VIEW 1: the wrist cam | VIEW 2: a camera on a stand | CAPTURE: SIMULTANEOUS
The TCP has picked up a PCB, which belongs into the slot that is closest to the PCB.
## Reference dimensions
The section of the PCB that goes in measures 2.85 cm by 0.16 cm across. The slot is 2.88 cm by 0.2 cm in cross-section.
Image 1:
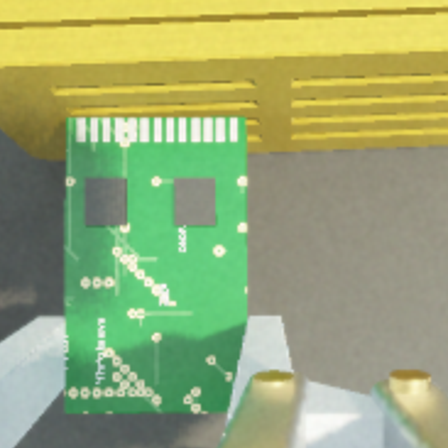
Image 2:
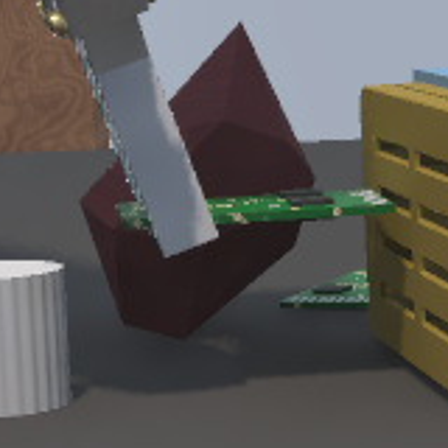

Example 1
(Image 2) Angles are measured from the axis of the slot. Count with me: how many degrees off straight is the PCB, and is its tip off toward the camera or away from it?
2 degrees, toward the camera.
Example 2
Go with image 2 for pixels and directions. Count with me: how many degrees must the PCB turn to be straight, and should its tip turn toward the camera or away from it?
2 degrees, away from the camera.
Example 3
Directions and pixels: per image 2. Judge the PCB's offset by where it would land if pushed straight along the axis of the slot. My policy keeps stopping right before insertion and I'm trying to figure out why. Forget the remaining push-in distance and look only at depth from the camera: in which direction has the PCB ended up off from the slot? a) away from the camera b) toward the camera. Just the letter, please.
a
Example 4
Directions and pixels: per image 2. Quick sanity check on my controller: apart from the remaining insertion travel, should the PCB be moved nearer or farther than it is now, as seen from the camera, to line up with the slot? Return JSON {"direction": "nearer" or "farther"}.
{"direction": "nearer"}
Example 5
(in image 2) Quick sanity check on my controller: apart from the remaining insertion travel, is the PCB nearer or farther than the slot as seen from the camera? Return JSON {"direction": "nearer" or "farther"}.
{"direction": "farther"}
